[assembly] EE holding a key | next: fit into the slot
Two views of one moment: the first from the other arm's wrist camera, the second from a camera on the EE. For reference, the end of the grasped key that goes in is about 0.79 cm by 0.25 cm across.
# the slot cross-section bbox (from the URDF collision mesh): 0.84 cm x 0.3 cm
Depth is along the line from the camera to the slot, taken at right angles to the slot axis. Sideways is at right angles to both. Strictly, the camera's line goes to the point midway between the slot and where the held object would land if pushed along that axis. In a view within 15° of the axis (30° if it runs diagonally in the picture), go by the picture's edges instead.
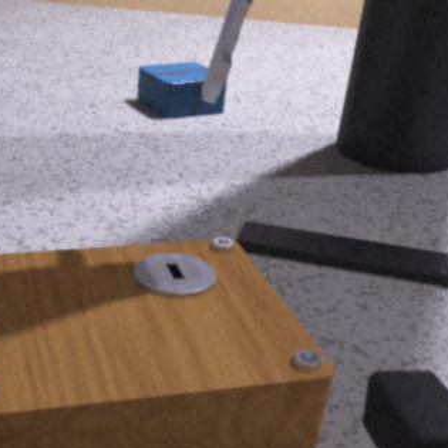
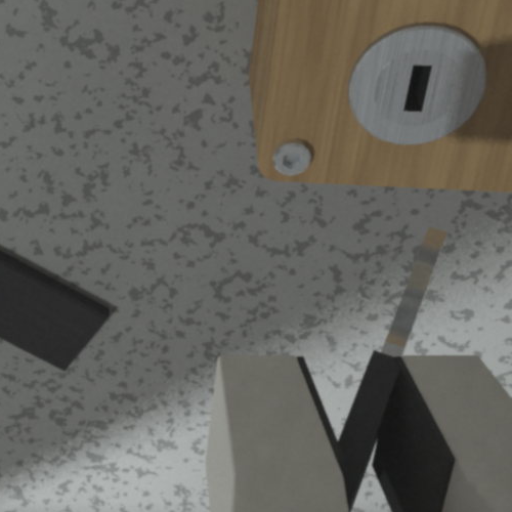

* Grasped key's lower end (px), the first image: x=208, y=101
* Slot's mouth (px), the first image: x=175, y=271
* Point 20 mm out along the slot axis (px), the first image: x=181, y=199
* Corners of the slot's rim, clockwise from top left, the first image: x=165, y=264, x=176, y=263, x=185, y=278, x=174, y=279
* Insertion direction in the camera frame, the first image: [-0.04, 0.83, 0.56]
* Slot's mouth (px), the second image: x=417, y=88
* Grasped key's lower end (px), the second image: x=436, y=234
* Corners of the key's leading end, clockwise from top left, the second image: x=429, y=226, x=447, y=232, x=443, y=243, x=425, y=237
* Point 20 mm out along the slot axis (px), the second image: x=438, y=148
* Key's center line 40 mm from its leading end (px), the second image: x=347, y=471
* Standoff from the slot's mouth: 44.1 mm
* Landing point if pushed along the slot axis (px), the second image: x=390, y=87
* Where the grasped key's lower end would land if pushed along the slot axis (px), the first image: x=191, y=270

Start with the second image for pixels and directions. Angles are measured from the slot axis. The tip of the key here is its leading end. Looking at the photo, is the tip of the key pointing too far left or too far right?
It's pointing too far right.

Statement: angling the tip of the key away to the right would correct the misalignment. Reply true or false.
false

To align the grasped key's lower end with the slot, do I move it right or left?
Right

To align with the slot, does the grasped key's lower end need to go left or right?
Right

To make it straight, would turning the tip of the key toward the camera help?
No
